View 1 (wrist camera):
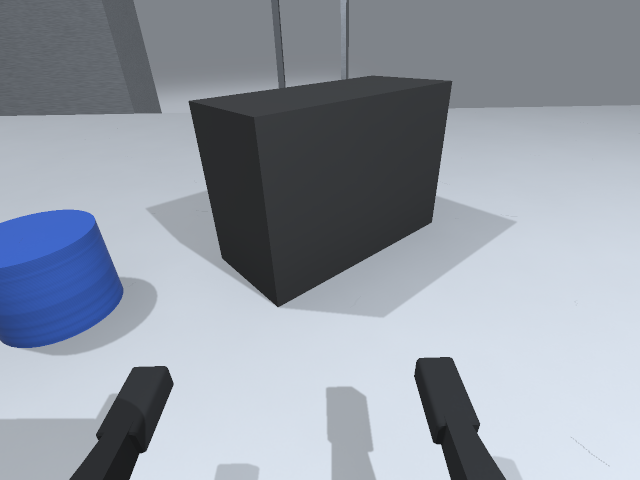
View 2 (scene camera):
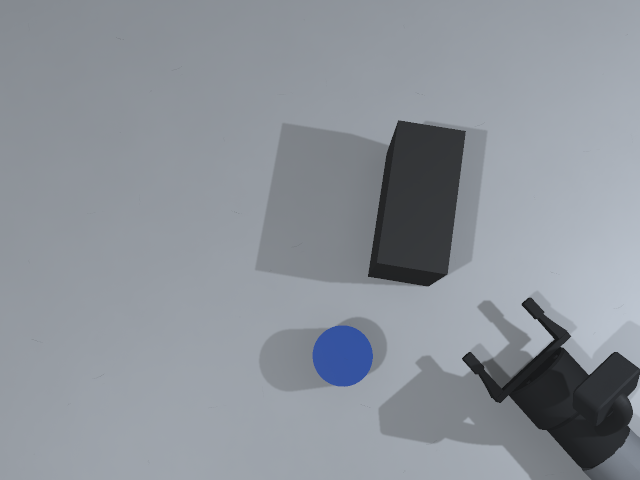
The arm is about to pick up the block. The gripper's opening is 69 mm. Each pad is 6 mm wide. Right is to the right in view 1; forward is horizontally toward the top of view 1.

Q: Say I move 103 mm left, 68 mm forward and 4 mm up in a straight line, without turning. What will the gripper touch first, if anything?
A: The cylinder
